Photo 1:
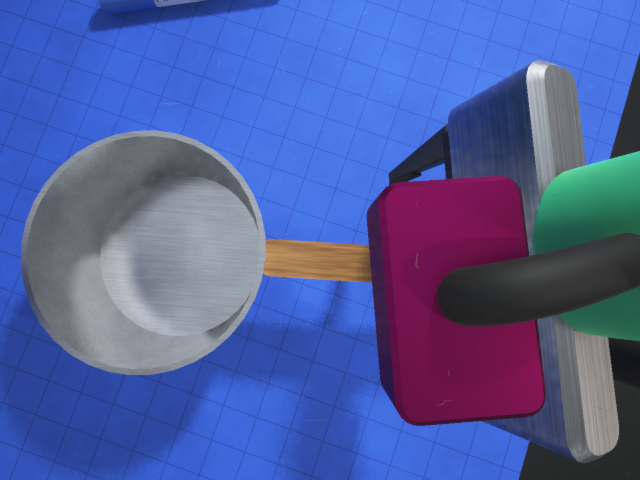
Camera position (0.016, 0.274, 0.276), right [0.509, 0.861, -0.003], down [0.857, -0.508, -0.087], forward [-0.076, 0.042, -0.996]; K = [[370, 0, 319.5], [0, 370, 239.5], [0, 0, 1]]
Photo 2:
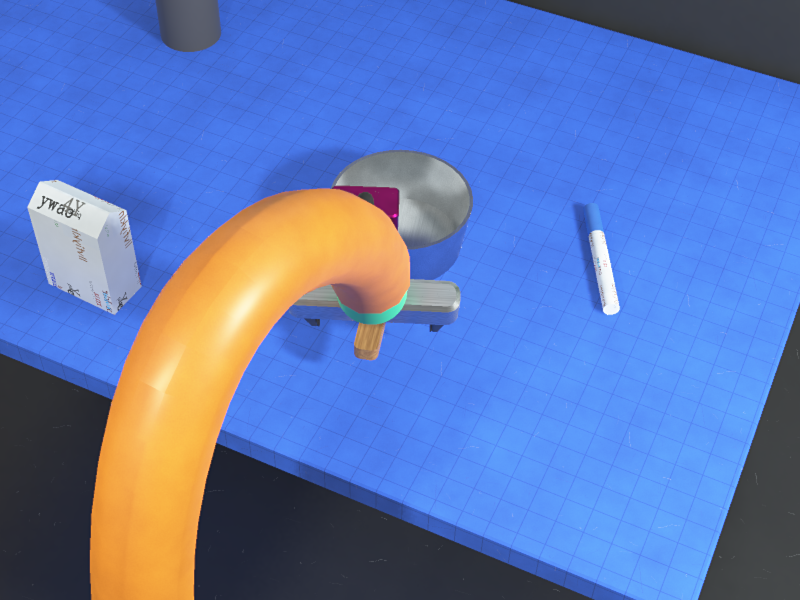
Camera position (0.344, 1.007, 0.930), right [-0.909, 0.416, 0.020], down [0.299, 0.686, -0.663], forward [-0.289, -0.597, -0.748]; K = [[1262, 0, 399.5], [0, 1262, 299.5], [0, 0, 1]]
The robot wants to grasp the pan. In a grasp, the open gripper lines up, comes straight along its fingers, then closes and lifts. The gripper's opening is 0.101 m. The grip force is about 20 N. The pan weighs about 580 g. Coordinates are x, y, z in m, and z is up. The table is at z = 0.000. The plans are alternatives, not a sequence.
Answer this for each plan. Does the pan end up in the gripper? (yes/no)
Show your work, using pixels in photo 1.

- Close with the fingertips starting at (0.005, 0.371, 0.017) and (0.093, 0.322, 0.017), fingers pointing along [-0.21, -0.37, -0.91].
Open fingertips: (430, 189) and (437, 334)
Their height above the table: 0.017 m
Way in: clear.
The fingers overlap it by 0.034 m from their tips.
They meet a corner or a slope.
That's too steep for friction to hold.
Answer: no

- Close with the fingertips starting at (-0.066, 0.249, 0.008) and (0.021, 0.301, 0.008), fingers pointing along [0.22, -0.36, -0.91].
Open fingertips: (235, 193) and (356, 260)
Their height above the table: 0.008 m
Way in: a finger hits the pan at (223, 169).
Answer: no
